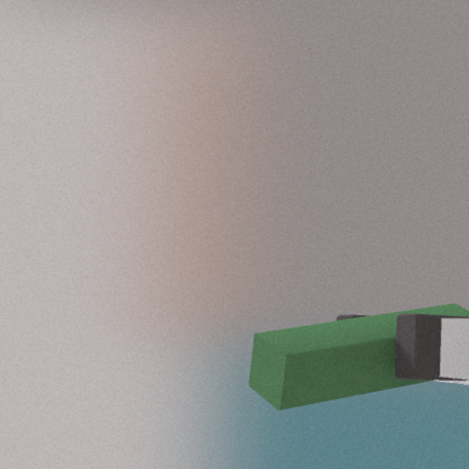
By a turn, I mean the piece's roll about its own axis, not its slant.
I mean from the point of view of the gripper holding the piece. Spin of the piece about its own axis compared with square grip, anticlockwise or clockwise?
Anticlockwise

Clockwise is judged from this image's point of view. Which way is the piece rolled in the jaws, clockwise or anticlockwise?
Clockwise

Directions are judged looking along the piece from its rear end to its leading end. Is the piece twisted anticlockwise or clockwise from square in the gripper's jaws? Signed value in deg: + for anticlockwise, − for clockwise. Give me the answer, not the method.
23
